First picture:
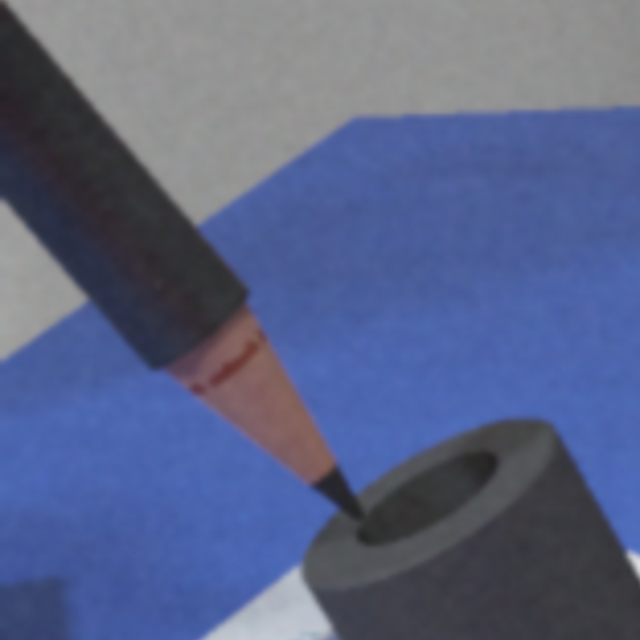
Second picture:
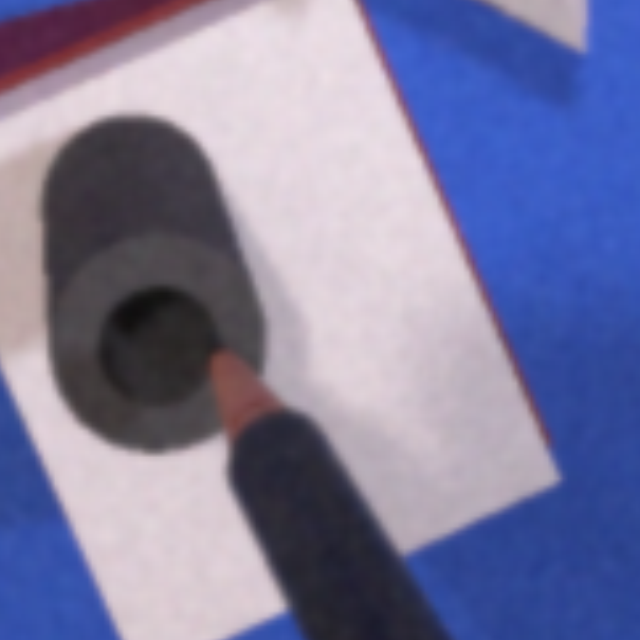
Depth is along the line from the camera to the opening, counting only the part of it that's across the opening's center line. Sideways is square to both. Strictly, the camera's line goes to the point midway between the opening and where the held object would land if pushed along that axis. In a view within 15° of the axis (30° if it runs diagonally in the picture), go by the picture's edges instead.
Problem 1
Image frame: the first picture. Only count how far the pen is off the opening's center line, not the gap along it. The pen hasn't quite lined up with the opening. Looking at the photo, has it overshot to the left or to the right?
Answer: It has overshot to the left.

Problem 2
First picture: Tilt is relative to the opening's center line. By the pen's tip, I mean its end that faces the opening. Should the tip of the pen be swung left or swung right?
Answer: It should be swung left.
